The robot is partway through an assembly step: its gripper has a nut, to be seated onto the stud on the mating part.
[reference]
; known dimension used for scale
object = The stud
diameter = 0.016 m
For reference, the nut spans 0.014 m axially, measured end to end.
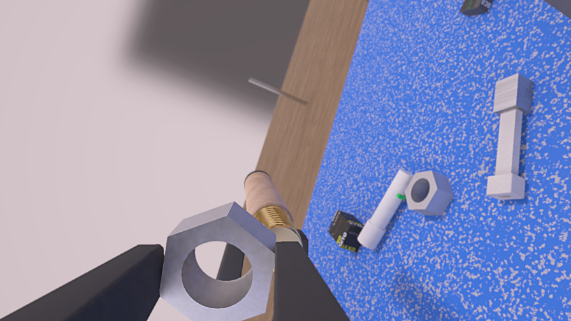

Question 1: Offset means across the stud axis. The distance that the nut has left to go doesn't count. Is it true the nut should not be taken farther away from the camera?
No

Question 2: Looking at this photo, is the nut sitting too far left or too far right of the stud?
It's sitting too far left.

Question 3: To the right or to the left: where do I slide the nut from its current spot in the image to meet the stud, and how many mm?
To the right, 15.4 mm

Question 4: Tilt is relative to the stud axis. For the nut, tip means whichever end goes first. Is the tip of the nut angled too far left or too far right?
Too far right
